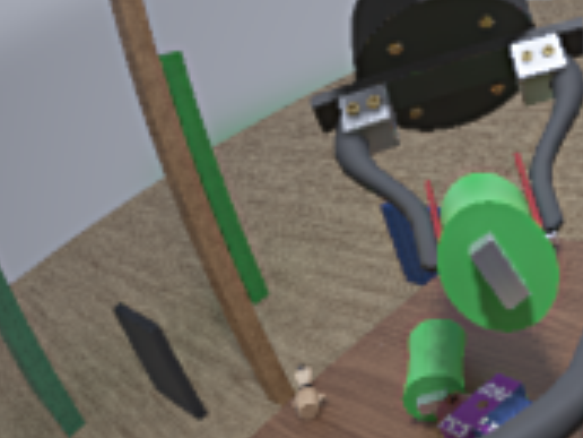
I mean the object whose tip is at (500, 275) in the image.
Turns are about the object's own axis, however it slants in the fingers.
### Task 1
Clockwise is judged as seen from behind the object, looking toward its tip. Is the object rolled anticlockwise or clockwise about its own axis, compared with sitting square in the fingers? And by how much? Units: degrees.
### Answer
clockwise, 17°

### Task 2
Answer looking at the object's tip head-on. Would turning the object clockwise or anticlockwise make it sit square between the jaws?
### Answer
clockwise
